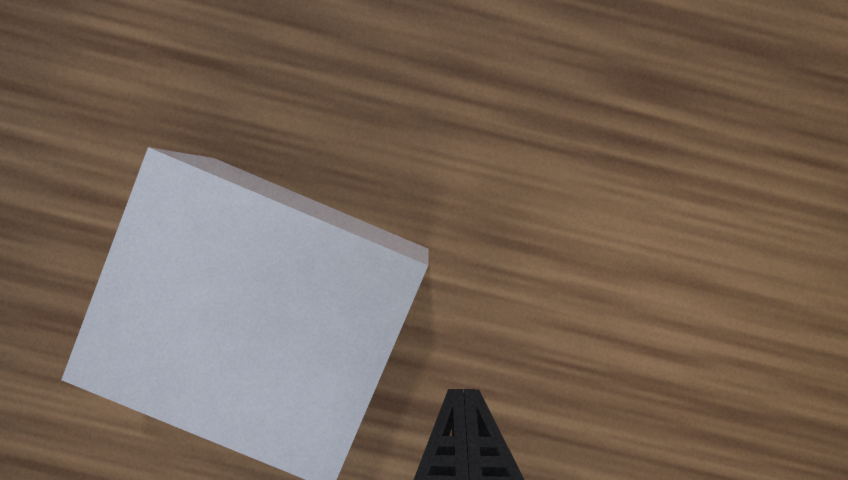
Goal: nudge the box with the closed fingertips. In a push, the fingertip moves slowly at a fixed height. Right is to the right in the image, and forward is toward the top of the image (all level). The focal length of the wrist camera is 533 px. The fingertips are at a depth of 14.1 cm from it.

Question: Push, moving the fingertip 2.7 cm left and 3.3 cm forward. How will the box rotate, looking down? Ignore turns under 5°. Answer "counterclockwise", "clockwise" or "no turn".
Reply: counterclockwise
